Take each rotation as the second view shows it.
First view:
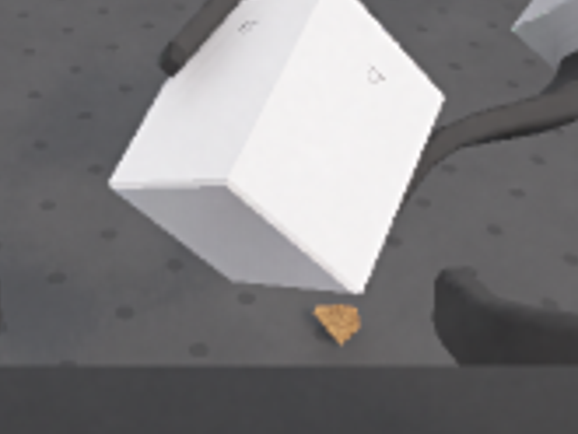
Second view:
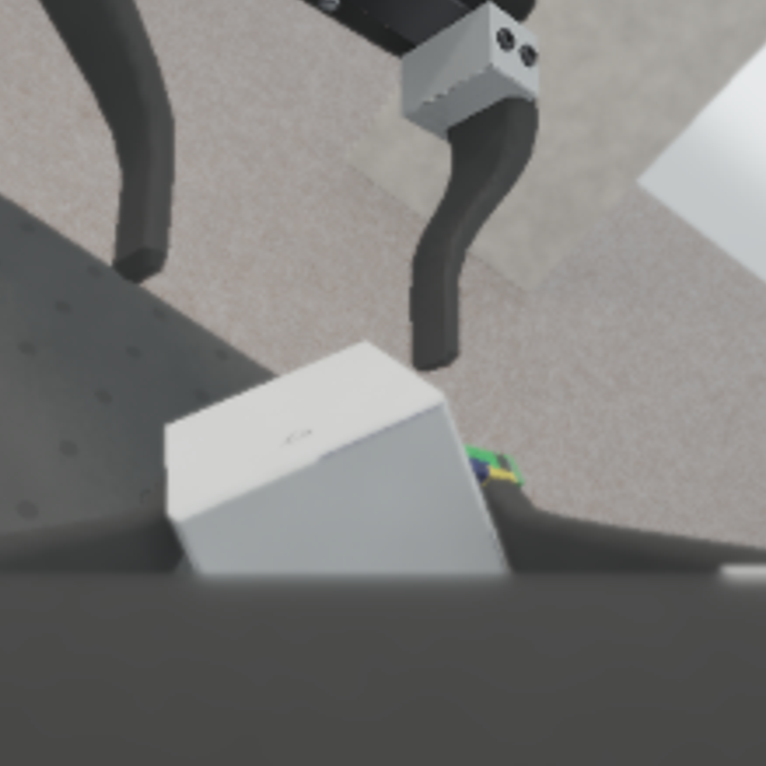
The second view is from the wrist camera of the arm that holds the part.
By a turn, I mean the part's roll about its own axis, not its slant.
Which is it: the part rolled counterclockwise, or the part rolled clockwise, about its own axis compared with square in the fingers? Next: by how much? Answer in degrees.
21° counterclockwise
